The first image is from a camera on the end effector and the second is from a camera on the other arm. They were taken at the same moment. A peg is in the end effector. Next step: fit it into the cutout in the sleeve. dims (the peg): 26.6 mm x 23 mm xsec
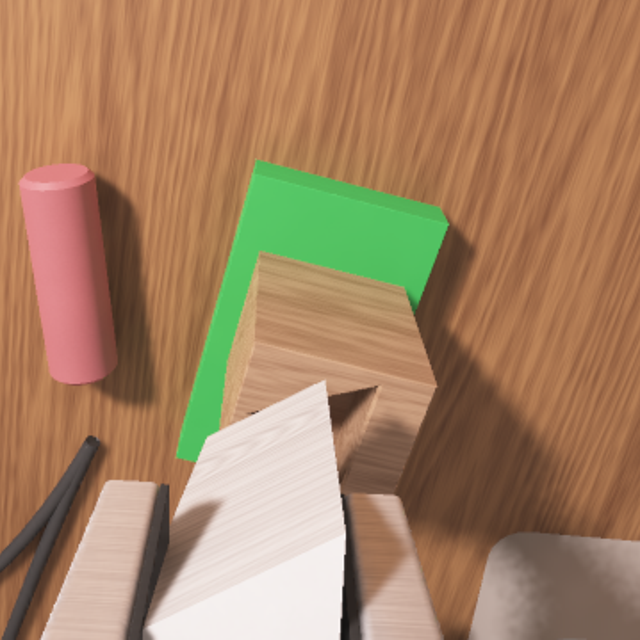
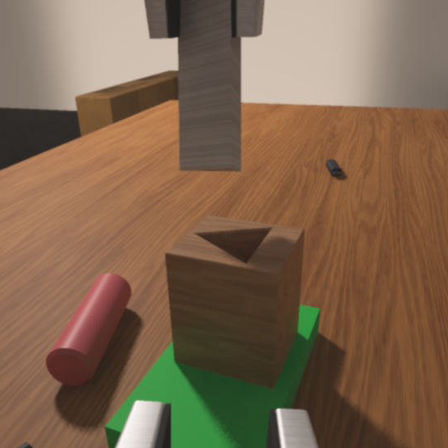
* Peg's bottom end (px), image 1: (282, 442)
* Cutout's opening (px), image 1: (322, 432)
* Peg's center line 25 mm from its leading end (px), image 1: (279, 486)
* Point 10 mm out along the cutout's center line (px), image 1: (324, 460)
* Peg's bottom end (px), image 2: (217, 170)
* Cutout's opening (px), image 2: (238, 240)
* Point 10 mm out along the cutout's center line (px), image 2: (237, 216)
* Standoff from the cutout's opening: 23 mm
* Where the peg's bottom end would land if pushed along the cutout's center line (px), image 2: (218, 224)
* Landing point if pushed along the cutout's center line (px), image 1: (282, 378)
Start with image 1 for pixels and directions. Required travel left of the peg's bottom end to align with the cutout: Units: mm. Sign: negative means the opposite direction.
-9
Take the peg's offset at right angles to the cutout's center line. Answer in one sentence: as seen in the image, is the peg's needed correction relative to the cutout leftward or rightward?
Its needed correction is rightward.
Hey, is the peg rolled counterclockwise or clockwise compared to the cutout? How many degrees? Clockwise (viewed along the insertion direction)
12.5° counterclockwise
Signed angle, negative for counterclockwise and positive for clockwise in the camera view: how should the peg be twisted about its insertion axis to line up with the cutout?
12.5°
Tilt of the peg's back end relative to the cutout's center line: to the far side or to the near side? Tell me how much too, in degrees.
20.7° to the near side
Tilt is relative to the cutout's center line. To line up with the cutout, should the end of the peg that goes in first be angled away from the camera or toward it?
toward
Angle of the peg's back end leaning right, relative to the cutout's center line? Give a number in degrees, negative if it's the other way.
-0.6
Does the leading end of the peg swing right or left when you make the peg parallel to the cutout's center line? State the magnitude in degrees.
0.6° left
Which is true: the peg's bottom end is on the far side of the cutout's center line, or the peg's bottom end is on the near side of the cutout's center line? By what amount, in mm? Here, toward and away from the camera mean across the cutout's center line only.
15 mm to the near side
